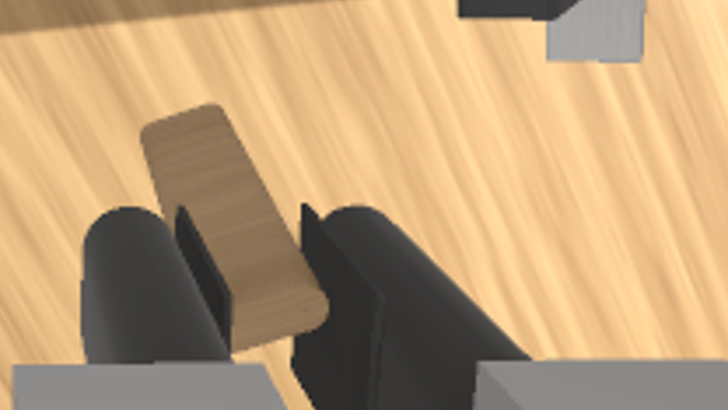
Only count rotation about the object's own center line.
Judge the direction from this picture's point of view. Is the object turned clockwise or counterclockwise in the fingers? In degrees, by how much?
Counterclockwise, 20°
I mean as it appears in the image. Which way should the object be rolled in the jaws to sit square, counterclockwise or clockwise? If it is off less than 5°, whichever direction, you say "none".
Clockwise
